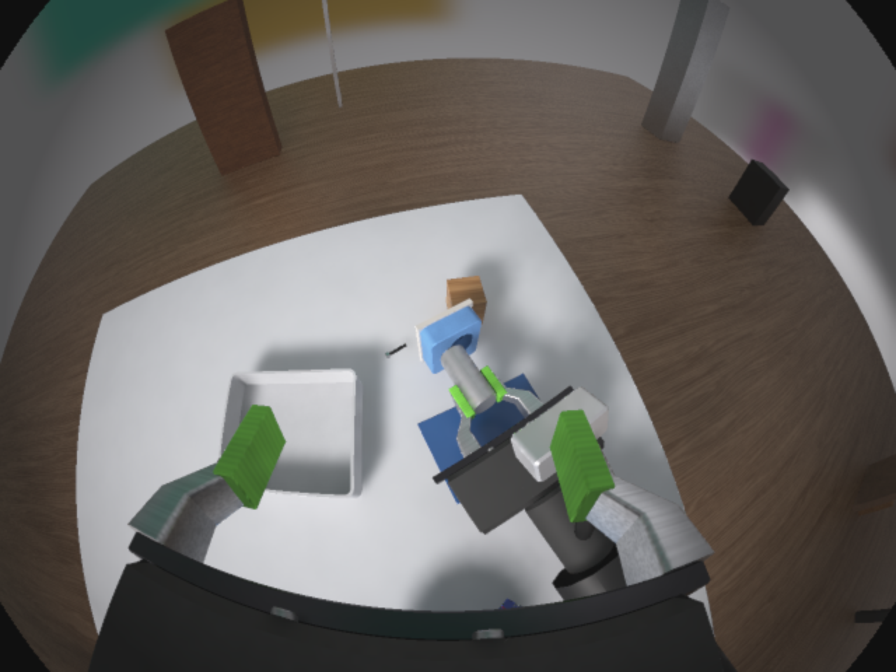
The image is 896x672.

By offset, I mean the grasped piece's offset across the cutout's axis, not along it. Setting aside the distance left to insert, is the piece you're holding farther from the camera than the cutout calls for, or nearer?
Nearer

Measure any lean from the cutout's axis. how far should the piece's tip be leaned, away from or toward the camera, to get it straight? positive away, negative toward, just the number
-4°

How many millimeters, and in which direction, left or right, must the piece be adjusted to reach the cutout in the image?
11.9 mm, right

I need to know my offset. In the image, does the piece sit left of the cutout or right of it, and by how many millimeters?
Left of it, 11.9 mm
